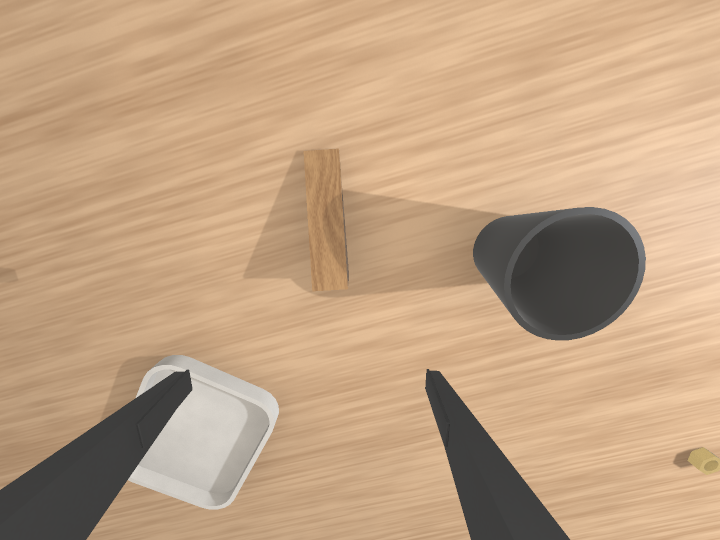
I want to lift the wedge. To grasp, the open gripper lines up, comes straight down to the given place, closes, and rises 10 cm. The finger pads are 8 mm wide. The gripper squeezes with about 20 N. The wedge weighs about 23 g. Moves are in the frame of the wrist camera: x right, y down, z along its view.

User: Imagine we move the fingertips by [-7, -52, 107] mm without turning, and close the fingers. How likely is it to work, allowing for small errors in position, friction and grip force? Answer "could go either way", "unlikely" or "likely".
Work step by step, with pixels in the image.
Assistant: Open fingertips: [266, 252] and [383, 252]
Their height above the table: 13 mm
Way in: clear.
The fingers overlap it by 12 mm from their tips.
Width at the pads: 24 mm
Once gripped, the pads press on it head-on.
Weight: about 23 g
Center of mass: [328, 236], 11 mm horizontally from the middle of where it's gripped
The pads can hold that.
Answer: likely

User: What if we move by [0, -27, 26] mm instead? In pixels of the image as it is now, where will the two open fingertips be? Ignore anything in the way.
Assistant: [224, 297] and [412, 296]

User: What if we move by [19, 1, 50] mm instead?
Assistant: [280, 345] and [439, 345]

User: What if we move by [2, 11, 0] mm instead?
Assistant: [195, 410] and [430, 410]

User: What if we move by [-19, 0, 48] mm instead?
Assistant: [206, 345] and [367, 344]
